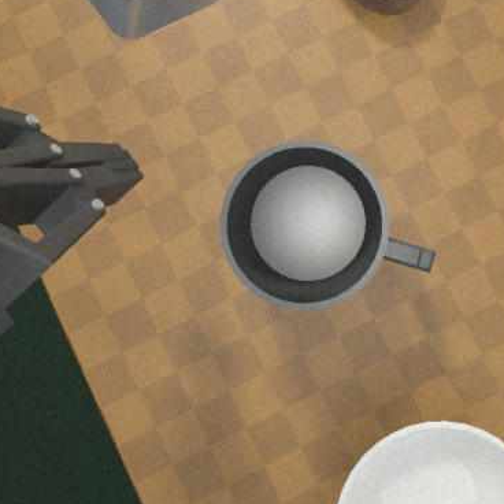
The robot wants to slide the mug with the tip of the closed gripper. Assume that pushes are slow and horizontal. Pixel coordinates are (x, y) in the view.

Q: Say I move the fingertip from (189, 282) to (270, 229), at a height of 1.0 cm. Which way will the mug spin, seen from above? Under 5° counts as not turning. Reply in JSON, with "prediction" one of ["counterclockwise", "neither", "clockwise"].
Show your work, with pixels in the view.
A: In the view, it goes mostly right.
The center of mass is at (316, 226).
The push's line passes above the center of mass.
Pushing right, above the center of mass, turns it clockwise.
Answer: {"prediction": "clockwise"}
